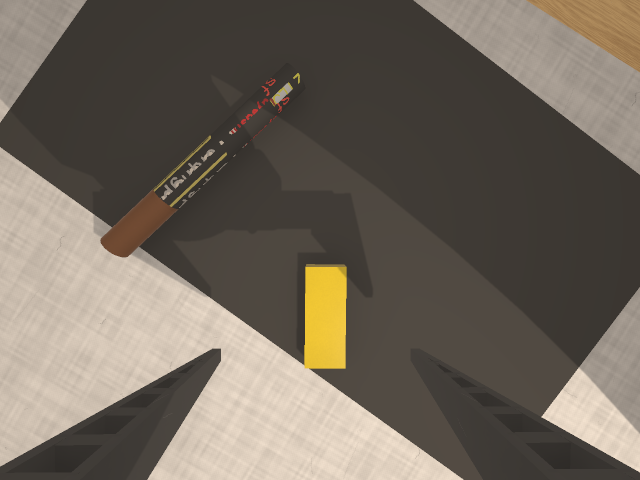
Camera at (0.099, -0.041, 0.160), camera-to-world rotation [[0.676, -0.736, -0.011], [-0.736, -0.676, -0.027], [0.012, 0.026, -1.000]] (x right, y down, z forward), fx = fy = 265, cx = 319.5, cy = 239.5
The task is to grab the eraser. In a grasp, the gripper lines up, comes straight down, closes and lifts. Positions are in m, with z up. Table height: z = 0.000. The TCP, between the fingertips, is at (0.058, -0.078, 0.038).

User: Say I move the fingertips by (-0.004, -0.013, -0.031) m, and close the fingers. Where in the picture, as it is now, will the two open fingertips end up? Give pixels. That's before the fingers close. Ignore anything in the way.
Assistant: (252, 350) and (403, 350)

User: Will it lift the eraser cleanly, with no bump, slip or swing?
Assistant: Yes

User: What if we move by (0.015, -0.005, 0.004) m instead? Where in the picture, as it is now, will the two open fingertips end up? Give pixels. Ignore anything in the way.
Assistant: (248, 341) and (443, 341)

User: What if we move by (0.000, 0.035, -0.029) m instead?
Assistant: (192, 290) and (347, 290)

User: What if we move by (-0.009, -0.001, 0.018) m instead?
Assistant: (191, 394) and (413, 393)

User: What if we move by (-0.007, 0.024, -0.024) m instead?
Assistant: (195, 314) and (354, 314)

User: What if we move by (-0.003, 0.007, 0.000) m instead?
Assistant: (205, 348) and (395, 348)

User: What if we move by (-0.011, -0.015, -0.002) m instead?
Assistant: (230, 390) and (416, 389)
